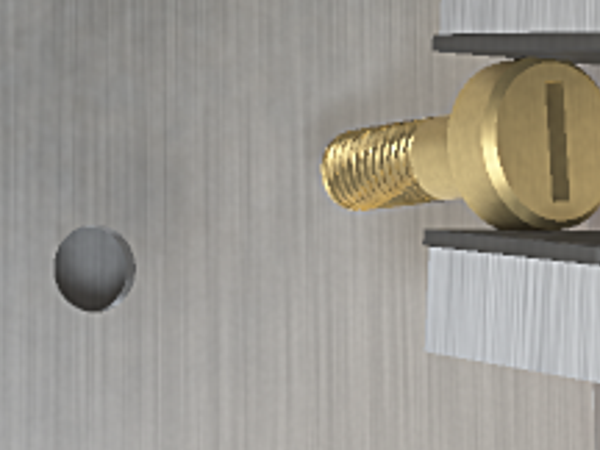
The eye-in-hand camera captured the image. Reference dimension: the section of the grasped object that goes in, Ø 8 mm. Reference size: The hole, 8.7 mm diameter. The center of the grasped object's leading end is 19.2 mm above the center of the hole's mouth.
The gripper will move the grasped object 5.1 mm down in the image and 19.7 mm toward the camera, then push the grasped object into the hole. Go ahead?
Not yet. Tilt the grasped object's rear end 4 degrees toward the camera, pivoting on its tip. Then make that move, and push it straight in.
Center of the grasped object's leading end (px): [352, 171]
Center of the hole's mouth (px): [95, 268]
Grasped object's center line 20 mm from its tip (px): [480, 152]
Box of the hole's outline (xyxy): [53, 224, 135, 312]
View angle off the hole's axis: 23 degrees
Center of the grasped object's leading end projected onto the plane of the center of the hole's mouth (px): [260, 189]
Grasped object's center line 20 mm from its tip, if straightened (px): [466, 149]
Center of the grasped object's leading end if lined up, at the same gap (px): [179, 256]
